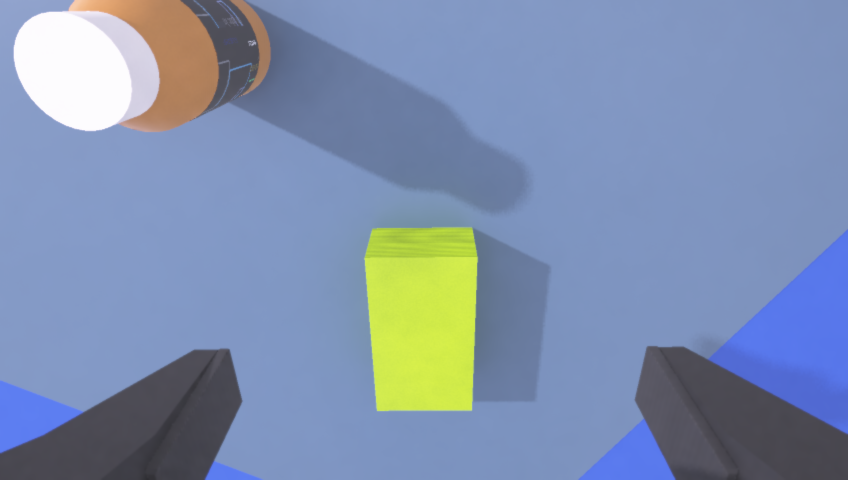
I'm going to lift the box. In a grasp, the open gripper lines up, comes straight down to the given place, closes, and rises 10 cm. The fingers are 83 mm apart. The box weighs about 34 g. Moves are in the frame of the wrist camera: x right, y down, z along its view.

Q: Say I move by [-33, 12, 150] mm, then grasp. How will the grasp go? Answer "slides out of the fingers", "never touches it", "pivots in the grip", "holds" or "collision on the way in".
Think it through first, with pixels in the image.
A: Open fingertips: [284, 317] and [444, 316]
Their height above the table: 10 mm
Way in: a finger hits the box at [449, 329].
Answer: collision on the way in

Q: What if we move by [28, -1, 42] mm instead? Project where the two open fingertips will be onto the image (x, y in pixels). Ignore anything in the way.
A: [387, 332] and [670, 330]
